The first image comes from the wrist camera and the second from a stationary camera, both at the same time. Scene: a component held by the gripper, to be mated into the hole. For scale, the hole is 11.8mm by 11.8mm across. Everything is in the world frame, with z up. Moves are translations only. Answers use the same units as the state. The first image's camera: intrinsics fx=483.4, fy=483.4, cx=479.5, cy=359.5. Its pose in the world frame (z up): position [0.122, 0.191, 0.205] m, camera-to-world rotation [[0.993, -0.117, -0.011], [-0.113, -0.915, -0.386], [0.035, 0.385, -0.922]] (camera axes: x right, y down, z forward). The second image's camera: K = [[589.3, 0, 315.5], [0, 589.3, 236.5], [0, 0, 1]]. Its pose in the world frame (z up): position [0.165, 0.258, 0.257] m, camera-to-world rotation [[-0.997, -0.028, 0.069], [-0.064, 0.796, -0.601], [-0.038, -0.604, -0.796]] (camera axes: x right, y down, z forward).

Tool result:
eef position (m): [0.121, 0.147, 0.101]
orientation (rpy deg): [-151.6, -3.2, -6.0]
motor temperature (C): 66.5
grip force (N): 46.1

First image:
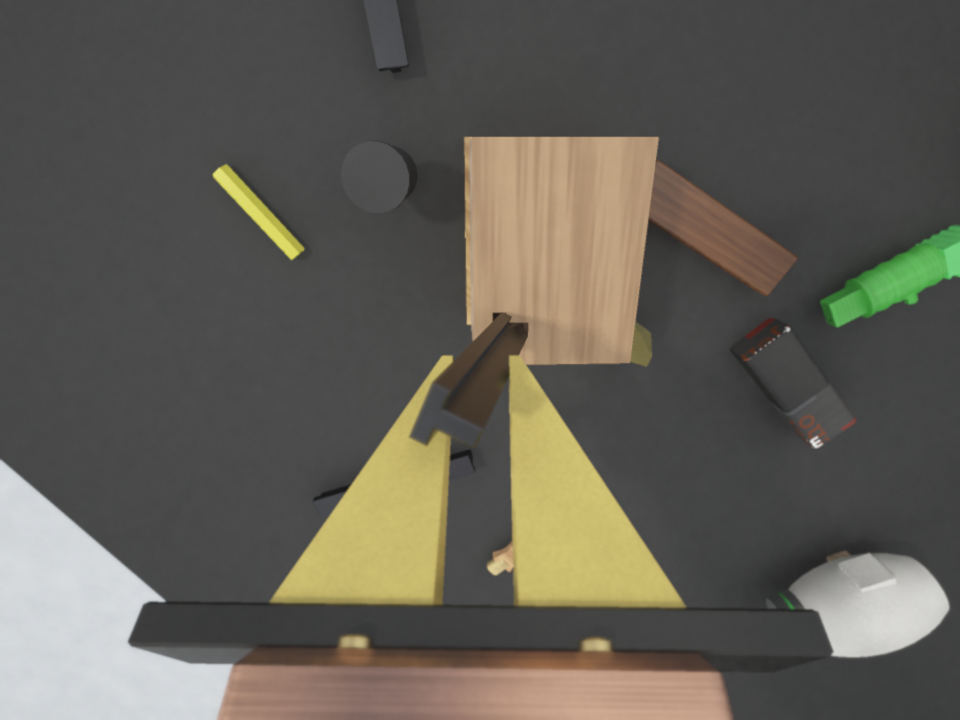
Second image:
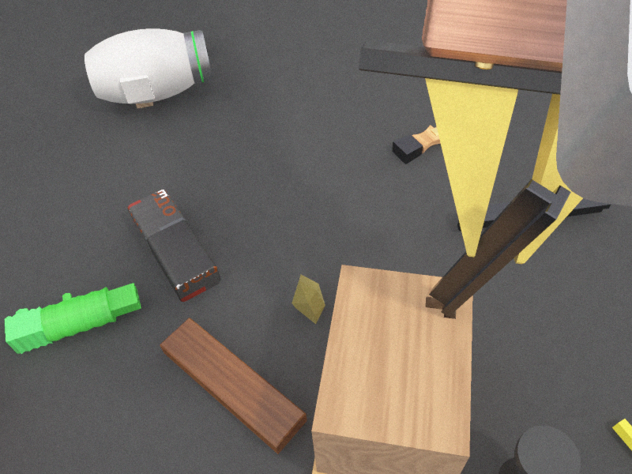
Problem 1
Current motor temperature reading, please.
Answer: 66.5 C
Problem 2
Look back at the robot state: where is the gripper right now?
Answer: [0.121, 0.147, 0.101]
